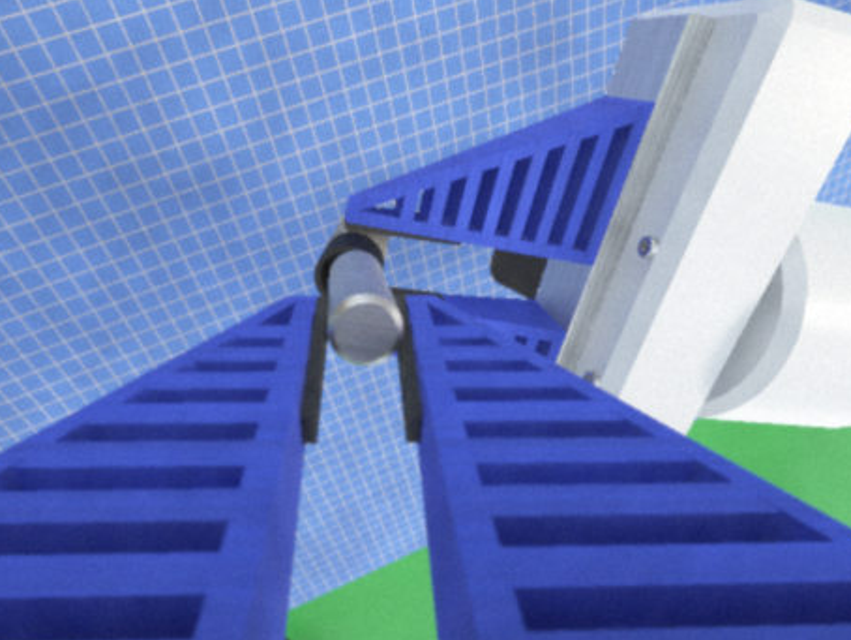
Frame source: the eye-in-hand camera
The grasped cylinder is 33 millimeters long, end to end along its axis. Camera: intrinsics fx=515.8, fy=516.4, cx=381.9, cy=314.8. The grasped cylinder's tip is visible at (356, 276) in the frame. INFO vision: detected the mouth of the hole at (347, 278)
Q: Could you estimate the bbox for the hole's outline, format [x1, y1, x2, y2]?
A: [320, 251, 374, 303]
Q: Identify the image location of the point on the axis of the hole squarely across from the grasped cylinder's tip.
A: (342, 292)
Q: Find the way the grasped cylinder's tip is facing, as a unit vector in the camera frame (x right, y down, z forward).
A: [-0.09, -0.30, 0.95]
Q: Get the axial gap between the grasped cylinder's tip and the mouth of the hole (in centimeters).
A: 0.79
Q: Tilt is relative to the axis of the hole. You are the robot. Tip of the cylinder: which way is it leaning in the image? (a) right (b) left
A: b
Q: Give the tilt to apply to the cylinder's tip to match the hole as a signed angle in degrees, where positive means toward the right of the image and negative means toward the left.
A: +6°
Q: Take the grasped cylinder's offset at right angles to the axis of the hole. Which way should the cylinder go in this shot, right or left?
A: It should go left.
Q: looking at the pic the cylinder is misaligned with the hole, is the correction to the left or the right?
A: to the left
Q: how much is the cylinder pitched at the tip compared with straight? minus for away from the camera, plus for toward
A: -9°
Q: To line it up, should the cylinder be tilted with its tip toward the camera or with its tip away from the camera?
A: Tilt it 9° with its tip toward the camera.
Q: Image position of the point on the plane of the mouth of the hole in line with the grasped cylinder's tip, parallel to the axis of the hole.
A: (360, 262)
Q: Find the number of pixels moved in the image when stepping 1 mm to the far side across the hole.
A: 4.5
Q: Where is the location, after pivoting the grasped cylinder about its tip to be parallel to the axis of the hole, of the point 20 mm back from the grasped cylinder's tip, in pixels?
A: (341, 319)
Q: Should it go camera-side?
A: No.
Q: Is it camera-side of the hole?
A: Yes.
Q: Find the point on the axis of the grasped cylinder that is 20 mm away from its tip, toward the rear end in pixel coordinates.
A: (361, 305)
